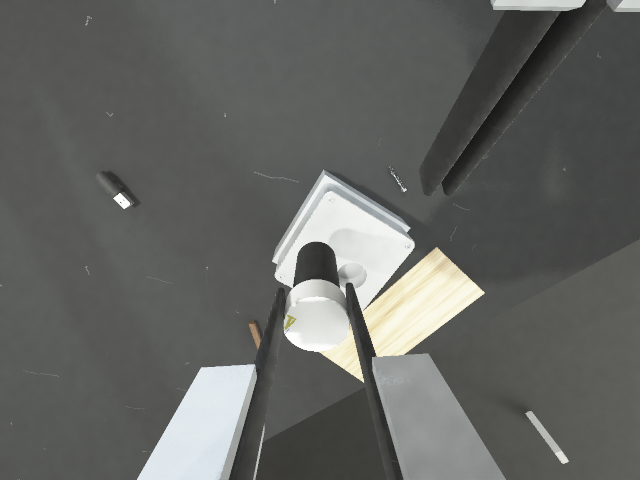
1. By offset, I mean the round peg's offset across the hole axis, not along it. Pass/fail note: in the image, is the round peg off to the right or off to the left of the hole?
Off to the left
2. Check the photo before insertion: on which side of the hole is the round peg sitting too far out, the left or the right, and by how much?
The left, 21.1 mm
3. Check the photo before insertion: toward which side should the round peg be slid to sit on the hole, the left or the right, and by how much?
The right, 21.1 mm
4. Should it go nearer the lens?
No
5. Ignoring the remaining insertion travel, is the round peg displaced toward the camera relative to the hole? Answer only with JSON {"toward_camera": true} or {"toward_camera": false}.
{"toward_camera": true}
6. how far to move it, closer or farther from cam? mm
farther, 37.9 mm
